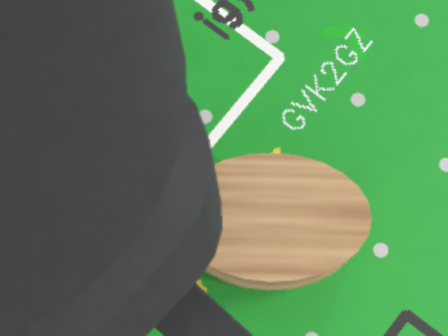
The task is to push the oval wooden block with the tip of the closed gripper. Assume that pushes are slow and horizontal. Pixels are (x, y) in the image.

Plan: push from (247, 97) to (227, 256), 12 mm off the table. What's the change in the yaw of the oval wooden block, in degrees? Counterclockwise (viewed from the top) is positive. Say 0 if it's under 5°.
58
